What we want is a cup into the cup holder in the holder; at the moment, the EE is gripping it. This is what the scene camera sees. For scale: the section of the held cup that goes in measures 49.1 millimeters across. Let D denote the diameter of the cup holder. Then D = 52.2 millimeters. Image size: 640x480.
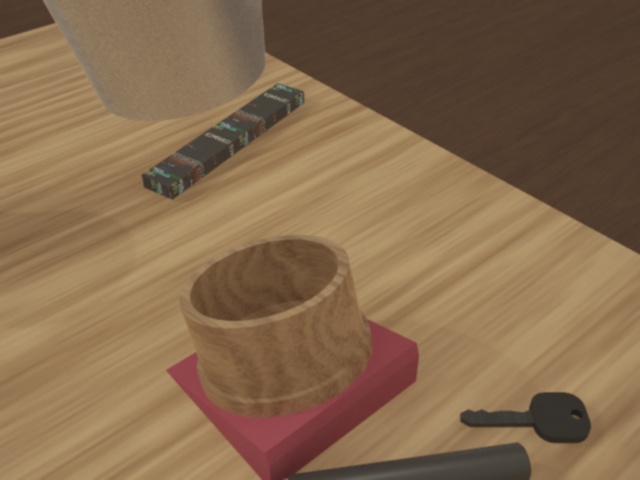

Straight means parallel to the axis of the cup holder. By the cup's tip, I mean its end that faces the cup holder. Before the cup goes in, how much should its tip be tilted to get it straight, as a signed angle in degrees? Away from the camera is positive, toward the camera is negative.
-15°
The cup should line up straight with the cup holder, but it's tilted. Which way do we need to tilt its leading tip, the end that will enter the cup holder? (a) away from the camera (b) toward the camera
b
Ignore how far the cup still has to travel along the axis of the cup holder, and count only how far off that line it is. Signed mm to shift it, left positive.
-6.6 mm
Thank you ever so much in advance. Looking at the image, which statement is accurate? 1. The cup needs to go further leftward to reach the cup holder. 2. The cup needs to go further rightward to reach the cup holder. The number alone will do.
2
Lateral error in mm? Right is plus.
-6.6 mm
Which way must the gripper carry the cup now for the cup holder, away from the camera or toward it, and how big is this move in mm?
Away from the camera, 3.8 mm.
